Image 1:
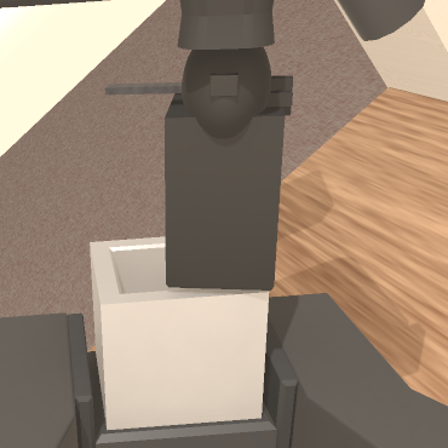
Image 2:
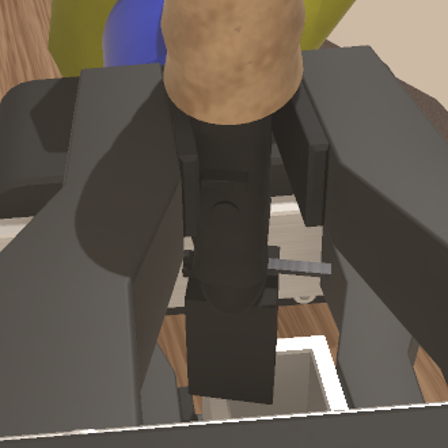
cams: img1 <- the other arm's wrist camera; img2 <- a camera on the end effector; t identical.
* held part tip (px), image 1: (221, 268)
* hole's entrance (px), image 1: (171, 264)
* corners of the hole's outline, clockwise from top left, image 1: (111, 248), (215, 240), (239, 283), (122, 292)
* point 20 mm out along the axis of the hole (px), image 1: (171, 96)
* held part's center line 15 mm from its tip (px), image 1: (224, 140)
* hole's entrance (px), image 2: (274, 391)
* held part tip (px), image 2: (233, 368)
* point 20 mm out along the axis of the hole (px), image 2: (278, 287)
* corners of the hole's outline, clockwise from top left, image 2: (220, 357), (310, 350), (333, 427), (235, 435)
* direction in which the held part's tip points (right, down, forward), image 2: [0.08, 0.85, 0.52]
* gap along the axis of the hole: 0.8 mm
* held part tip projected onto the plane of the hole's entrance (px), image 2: (233, 372)
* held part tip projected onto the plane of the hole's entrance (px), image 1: (220, 274)

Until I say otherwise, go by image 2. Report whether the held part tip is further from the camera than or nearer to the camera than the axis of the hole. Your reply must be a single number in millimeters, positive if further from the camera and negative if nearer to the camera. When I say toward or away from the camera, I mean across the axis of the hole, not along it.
2.8

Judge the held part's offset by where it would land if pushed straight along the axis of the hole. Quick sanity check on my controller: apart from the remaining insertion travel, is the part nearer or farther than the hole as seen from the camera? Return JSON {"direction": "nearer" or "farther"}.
{"direction": "farther"}

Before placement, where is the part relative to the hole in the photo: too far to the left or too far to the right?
It's too far to the left.

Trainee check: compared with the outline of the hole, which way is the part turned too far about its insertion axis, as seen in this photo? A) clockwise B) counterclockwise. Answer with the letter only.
A

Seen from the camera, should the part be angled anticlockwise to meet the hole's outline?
Yes

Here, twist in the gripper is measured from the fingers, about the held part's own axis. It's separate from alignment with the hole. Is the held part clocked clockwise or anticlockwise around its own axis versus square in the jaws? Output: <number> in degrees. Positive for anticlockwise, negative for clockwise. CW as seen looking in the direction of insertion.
-14

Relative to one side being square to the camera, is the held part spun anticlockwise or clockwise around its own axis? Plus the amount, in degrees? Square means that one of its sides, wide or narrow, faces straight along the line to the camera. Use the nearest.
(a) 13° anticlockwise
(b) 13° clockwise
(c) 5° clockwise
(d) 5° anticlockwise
c
